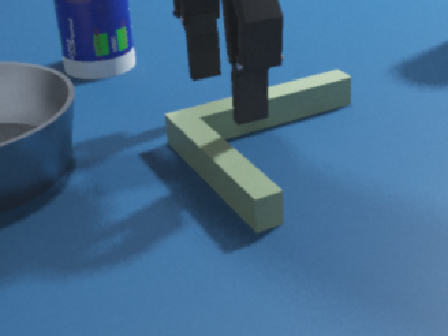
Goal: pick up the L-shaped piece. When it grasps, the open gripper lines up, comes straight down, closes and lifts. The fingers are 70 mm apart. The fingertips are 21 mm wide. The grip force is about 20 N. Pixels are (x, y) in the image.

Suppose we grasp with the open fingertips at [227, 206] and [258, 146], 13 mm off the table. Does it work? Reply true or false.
true
